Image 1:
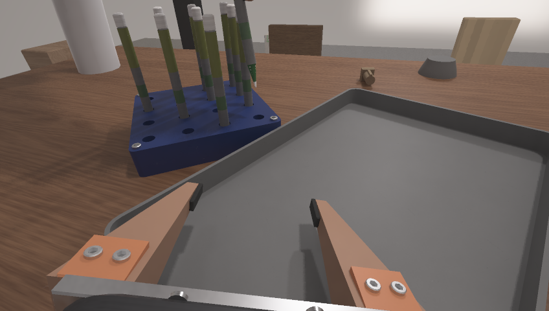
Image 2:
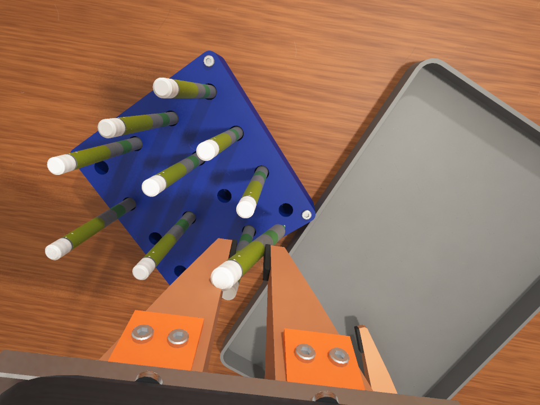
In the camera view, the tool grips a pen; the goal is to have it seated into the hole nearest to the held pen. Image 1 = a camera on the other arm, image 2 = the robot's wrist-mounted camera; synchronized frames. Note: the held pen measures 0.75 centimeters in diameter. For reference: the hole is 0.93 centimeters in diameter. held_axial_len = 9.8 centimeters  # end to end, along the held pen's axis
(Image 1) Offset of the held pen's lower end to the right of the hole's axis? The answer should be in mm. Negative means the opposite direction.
-0.5
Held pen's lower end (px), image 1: (255, 87)
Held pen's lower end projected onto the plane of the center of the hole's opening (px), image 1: (258, 117)
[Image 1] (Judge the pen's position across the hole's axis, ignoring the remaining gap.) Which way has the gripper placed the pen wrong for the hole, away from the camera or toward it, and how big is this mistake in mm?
Toward the camera, 1.2 mm.
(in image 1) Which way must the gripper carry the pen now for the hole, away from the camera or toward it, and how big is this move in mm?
Away from the camera, 1.2 mm.
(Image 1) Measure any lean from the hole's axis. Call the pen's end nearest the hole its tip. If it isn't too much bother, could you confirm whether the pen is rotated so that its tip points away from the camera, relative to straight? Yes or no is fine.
No
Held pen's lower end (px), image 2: (284, 225)
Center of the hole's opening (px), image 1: (258, 117)
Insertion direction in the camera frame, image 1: [0.04, 0.82, 0.57]
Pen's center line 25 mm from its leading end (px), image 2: (274, 234)
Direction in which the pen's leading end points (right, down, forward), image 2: [0.24, -0.11, 0.97]
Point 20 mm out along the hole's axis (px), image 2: (285, 220)
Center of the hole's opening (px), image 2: (285, 210)
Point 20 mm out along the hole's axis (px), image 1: (256, 93)
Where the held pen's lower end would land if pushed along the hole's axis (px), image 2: (285, 212)
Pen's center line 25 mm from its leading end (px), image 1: (249, 52)
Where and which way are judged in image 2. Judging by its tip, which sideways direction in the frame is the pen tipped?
Right
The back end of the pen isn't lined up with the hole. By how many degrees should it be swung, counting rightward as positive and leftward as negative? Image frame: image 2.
+10.5°
